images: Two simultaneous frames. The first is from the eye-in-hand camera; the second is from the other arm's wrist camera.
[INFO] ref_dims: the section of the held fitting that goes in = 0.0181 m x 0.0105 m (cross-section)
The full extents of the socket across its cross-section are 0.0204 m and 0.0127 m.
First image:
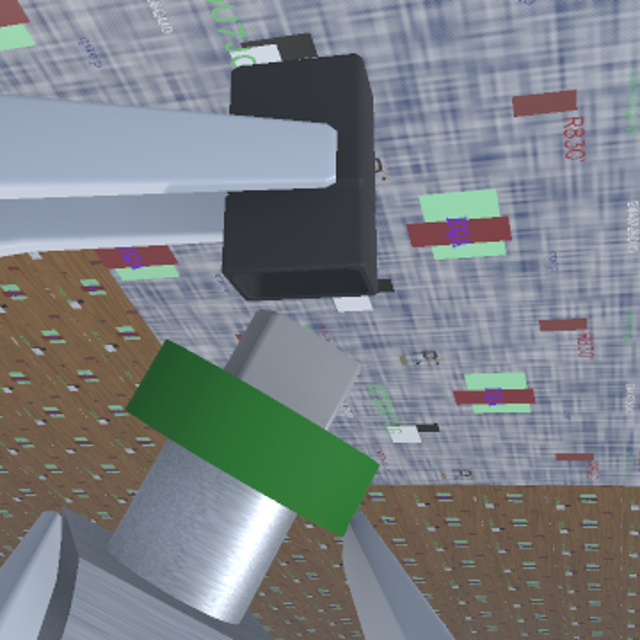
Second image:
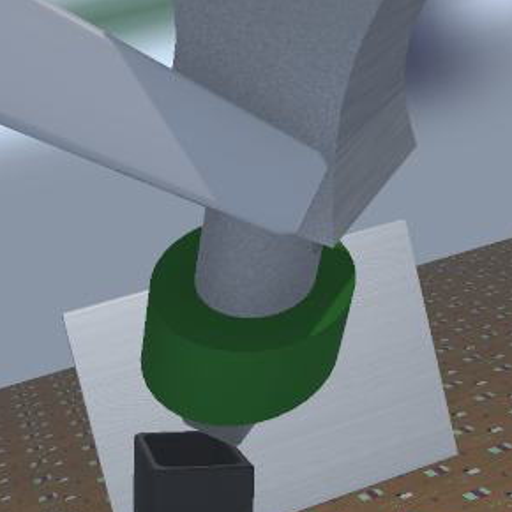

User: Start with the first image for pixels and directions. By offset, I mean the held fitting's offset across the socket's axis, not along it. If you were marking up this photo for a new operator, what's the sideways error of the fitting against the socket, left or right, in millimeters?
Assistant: Right, 2 mm
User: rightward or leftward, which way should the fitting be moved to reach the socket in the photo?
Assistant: leftward
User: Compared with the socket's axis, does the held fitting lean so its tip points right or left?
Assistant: Right
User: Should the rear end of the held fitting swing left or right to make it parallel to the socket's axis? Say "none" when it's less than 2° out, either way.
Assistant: Right
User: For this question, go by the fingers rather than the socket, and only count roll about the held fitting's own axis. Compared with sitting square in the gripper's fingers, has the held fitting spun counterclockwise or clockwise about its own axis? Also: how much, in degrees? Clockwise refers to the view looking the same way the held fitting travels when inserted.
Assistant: Clockwise, 15°
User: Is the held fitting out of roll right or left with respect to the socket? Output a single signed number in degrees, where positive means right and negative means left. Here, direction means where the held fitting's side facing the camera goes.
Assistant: 36
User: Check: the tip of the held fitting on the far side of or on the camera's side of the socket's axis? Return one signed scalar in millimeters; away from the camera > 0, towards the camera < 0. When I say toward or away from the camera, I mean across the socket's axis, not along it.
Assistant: 7
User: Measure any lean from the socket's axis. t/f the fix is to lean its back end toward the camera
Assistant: true
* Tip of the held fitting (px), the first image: (309, 336)
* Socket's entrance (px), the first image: (301, 284)
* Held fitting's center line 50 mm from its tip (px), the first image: (156, 616)
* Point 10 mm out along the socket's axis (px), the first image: (300, 344)
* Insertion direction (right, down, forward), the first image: [0.04, -0.91, 0.41]
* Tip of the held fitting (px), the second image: (232, 404)
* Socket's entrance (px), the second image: (190, 448)
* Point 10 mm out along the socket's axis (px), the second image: (191, 386)
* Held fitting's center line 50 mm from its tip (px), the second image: (284, 122)
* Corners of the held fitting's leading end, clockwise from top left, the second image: (227, 366), (280, 388), (237, 448), (180, 422)
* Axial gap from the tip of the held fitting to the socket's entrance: 7 mm
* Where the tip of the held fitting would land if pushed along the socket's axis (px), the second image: (231, 446)
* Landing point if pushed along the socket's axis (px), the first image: (310, 297)
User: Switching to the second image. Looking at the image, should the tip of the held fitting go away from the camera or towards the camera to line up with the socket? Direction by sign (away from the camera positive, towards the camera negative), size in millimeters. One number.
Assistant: -2
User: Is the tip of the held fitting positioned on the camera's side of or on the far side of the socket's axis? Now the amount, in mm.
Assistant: Far side, 2 mm
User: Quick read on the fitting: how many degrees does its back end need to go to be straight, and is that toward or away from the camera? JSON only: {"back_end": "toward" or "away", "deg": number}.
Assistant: {"back_end": "away", "deg": 28}
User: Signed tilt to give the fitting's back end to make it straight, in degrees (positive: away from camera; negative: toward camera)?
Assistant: +28°
